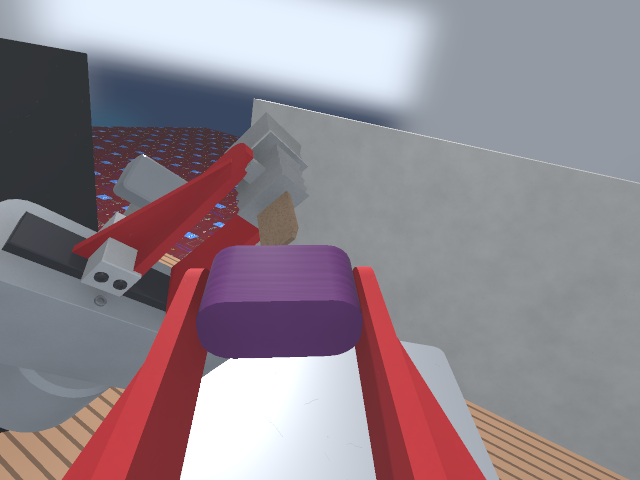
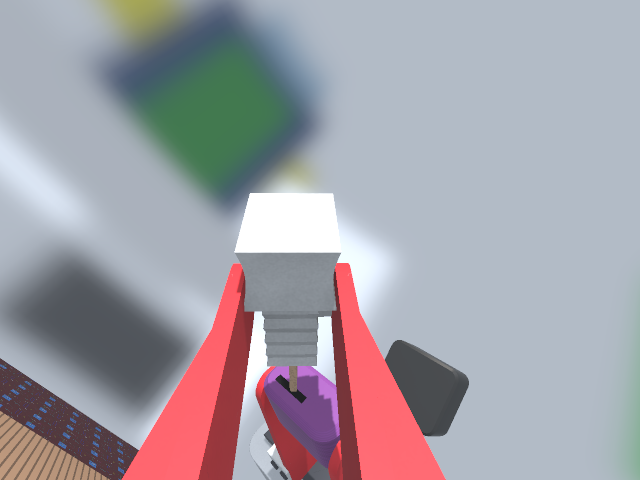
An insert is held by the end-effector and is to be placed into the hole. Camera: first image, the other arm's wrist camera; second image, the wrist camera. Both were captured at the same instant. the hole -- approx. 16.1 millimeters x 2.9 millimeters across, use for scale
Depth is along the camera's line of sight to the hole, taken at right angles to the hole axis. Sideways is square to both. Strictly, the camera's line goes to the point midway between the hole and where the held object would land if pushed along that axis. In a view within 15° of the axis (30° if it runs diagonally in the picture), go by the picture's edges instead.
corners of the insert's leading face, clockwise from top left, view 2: (292, 362), (296, 362), (296, 391), (291, 391)
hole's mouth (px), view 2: (290, 388)
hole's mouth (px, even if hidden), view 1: (302, 274)
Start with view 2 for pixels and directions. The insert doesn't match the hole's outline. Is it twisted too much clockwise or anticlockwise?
clockwise
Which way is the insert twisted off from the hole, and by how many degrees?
Clockwise, 43°
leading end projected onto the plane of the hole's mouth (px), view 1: (279, 274)
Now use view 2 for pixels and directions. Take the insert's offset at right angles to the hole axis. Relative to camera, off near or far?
Near
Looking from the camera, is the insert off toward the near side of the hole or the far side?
Near side
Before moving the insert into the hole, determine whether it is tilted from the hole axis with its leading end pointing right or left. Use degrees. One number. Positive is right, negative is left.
-12
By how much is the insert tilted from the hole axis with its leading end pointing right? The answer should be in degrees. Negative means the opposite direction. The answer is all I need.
-12
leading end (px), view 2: (294, 376)
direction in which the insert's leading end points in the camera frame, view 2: [-0.03, 0.82, 0.58]
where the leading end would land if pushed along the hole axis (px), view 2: (302, 397)
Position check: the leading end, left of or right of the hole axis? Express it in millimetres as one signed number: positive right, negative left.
+2.8
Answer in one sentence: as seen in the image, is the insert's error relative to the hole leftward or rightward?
Its error is rightward.
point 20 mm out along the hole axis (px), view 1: (300, 237)
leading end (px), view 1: (281, 247)
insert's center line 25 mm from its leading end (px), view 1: (273, 202)
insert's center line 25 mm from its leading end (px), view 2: (292, 328)
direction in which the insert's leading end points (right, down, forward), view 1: [0.20, 0.68, -0.70]
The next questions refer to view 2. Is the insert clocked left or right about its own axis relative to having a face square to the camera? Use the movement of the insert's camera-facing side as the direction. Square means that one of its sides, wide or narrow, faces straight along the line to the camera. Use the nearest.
left
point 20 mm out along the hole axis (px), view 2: (277, 356)
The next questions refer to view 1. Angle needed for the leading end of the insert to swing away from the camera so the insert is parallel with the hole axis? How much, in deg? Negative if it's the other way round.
-9
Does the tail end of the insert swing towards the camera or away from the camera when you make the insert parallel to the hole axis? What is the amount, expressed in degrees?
9° away
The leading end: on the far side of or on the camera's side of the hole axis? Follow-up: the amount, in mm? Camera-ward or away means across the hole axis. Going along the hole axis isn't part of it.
0.2 mm to the camera's side
